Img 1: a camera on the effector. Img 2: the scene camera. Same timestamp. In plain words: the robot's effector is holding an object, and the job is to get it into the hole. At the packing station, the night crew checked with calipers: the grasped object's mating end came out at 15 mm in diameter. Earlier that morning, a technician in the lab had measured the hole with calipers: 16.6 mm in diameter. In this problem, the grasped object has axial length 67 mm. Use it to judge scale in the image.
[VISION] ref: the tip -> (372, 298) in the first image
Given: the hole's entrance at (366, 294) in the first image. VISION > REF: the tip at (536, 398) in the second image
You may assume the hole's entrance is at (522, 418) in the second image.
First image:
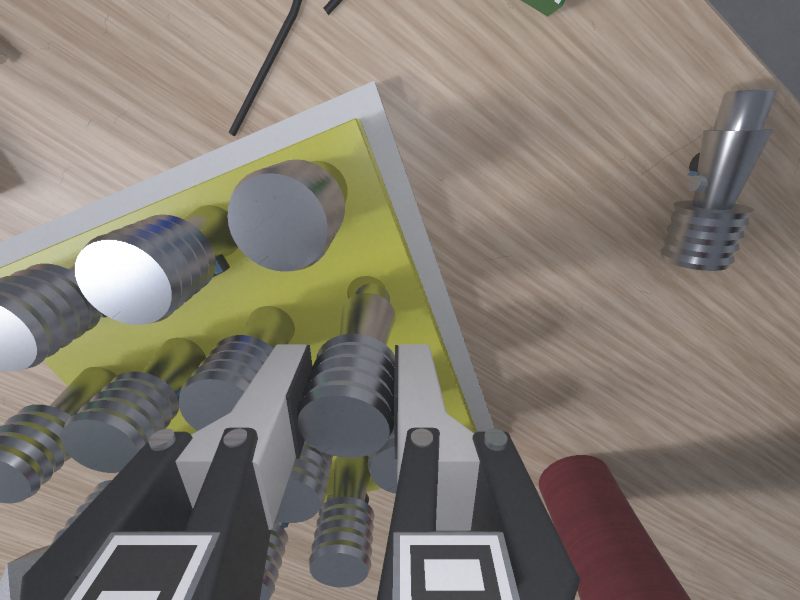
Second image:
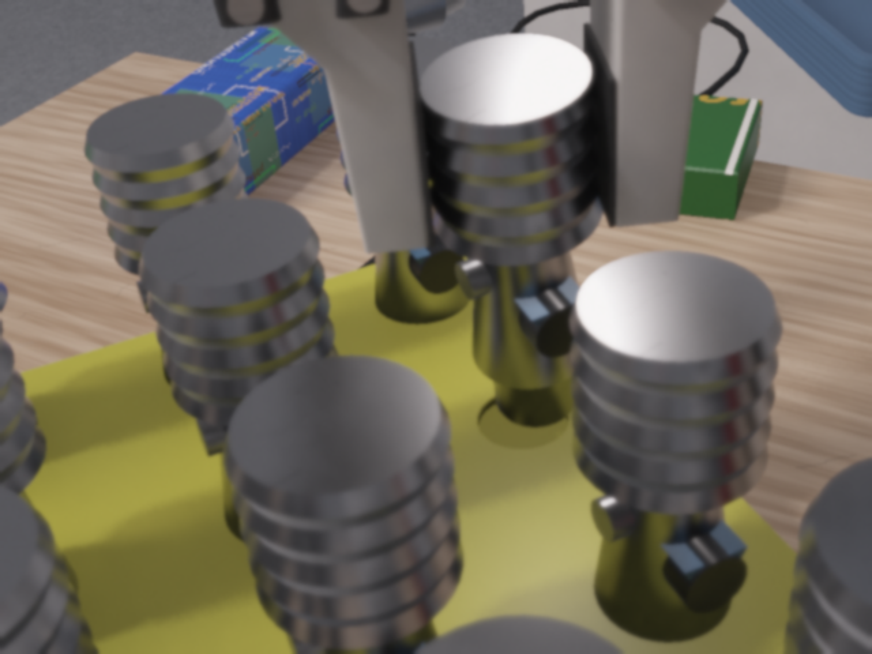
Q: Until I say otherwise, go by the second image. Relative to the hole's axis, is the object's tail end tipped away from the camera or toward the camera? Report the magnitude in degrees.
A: 6° toward
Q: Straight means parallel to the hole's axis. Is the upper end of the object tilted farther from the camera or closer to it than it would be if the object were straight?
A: closer
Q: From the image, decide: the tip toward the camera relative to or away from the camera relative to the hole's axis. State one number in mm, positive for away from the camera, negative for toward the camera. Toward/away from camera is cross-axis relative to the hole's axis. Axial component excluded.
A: 0.4
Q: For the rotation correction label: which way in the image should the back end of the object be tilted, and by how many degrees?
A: Right, 2°
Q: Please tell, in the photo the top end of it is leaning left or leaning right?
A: left
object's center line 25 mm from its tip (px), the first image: (364, 334)
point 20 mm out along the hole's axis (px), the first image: (362, 316)
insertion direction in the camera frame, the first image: [0.00, -0.43, 0.90]
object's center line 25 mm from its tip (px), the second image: (526, 295)
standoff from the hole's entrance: 4.2 mm
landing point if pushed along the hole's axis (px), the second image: (537, 416)
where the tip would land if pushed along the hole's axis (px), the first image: (373, 294)
